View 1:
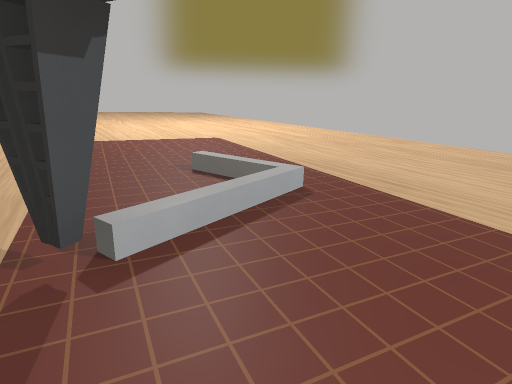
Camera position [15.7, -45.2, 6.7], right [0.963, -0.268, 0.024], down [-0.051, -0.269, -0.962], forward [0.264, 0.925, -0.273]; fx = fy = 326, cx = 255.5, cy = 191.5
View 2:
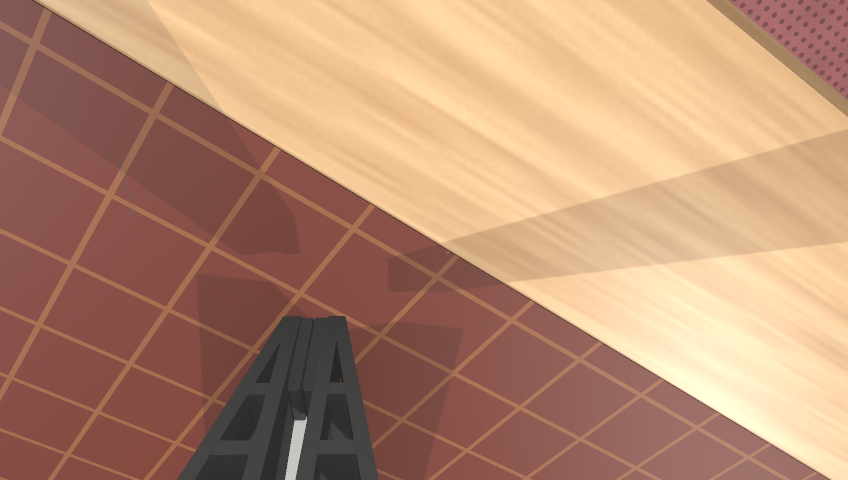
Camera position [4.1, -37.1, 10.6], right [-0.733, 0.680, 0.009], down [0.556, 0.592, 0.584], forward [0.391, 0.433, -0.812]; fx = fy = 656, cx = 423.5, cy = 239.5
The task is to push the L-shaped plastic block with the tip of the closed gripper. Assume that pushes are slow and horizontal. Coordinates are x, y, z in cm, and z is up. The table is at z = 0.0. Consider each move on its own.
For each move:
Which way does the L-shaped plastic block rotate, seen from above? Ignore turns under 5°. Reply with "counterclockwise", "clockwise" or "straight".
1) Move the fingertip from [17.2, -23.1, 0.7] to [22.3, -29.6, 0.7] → counterclockwise
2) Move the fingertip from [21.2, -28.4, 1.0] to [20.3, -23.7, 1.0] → straight
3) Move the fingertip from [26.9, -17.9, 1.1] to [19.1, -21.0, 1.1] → counterclockwise
